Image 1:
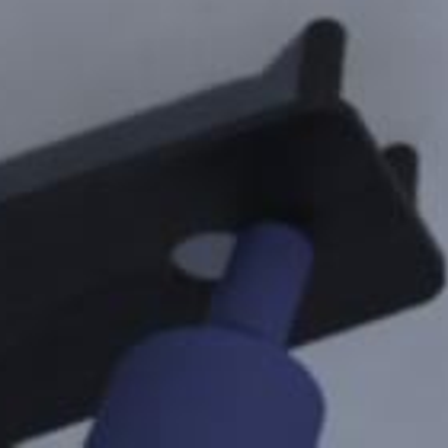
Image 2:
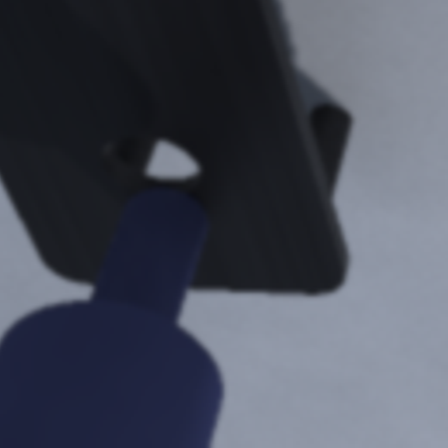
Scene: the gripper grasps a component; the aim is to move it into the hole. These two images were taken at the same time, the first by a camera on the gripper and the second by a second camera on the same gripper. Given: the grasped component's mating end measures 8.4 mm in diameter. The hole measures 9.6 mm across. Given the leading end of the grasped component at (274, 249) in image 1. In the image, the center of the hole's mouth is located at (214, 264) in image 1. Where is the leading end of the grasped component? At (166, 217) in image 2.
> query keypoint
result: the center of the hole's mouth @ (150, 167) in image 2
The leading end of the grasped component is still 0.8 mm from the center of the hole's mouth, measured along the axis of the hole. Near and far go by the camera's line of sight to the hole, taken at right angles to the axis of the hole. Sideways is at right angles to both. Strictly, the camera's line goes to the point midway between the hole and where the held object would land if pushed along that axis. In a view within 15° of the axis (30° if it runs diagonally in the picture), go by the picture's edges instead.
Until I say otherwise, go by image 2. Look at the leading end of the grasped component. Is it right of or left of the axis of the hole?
Right

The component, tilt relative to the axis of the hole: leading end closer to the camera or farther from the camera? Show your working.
If it were straight, the component would be seen about 61° from end-on
It's seen about 51° from end-on
Its back end leans 61 - 51 = 10° closer to the camera, so its leading end points farther from the camera
Final answer: Farther

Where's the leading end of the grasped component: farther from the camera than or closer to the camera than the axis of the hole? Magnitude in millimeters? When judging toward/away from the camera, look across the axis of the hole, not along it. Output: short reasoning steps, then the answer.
Image 2: leading end at (166, 217), hole at (150, 167)
Image 1: leading end at (274, 249), hole at (214, 264)
Let g be the gap along the axis, d the offset away from image 2's camera, and s the offset to the right in image 2
s ≈ 3.2 mm
In image 2 it looks 3.8 mm out along the axis: 0.86 g + 0.51 d - 0.01 s = 3.8
In image 1 it looks 5.8 mm across the axis (right is positive): 0.99 d - 0.12 s = 5.8
Solving: g = 0.8 mm, d = 6.2 mm
Final answer: Farther, 6.2 mm
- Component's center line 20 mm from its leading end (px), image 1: (211, 424)
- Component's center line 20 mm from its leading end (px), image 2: (99, 405)
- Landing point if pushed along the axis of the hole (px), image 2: (169, 210)
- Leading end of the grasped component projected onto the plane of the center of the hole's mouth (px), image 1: (275, 242)

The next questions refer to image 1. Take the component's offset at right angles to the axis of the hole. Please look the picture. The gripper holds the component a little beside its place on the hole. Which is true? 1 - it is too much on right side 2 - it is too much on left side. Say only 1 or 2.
1
